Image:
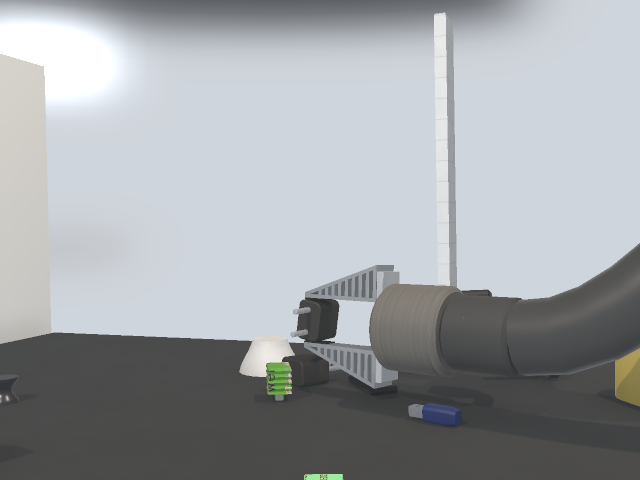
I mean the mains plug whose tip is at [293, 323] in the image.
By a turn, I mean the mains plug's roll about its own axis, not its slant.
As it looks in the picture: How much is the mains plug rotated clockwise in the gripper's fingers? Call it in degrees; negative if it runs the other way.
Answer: 9
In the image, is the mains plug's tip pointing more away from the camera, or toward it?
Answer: toward
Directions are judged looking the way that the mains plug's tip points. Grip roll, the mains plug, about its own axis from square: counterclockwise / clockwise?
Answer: counterclockwise
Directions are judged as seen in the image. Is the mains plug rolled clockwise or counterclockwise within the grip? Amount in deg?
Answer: clockwise, 9°
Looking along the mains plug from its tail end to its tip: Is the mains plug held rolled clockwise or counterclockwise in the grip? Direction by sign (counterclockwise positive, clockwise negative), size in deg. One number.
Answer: 9
